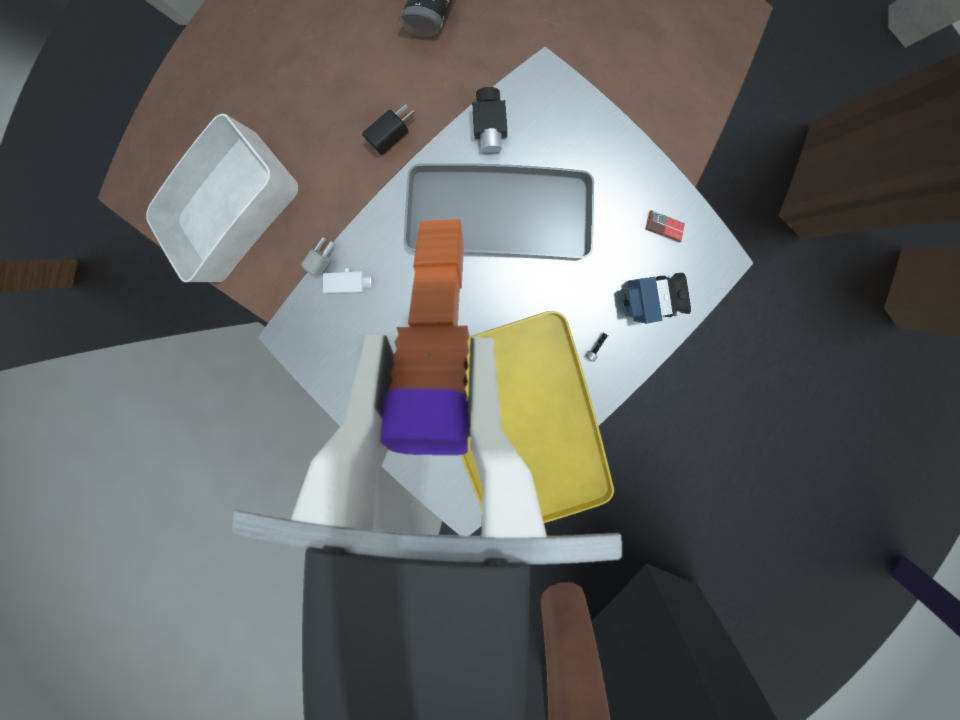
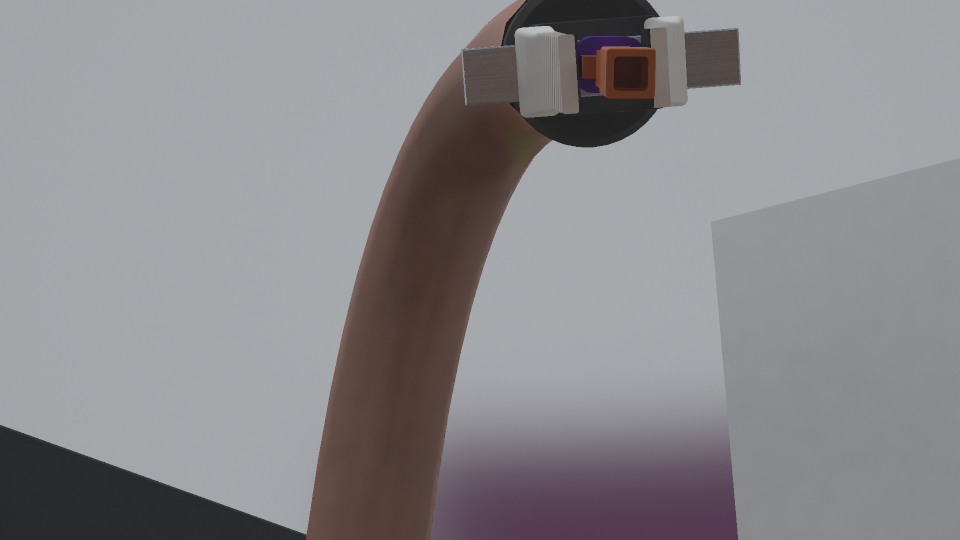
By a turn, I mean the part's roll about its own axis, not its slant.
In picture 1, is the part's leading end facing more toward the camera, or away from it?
away

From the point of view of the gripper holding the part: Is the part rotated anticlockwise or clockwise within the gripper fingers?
anticlockwise

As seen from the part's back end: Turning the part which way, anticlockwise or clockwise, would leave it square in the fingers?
clockwise

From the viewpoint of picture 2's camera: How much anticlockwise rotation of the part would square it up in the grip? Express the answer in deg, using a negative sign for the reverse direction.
5
